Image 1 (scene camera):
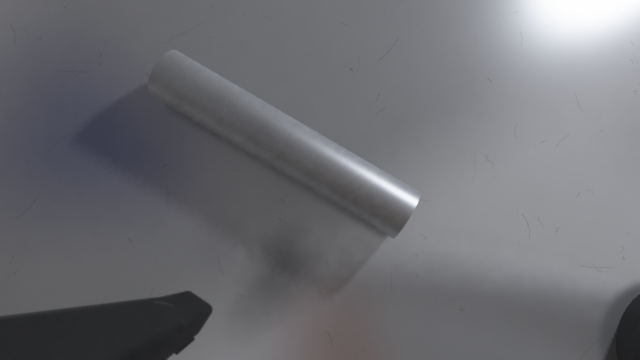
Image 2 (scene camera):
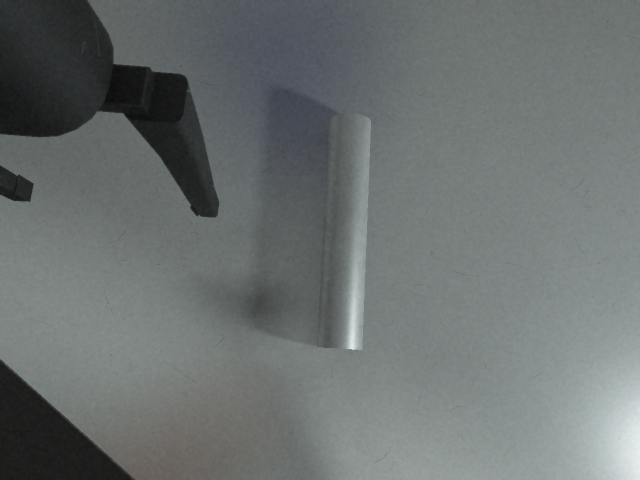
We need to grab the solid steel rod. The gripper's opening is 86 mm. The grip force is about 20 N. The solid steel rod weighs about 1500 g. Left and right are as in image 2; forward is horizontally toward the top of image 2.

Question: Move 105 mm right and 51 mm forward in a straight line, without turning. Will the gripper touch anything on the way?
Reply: No.
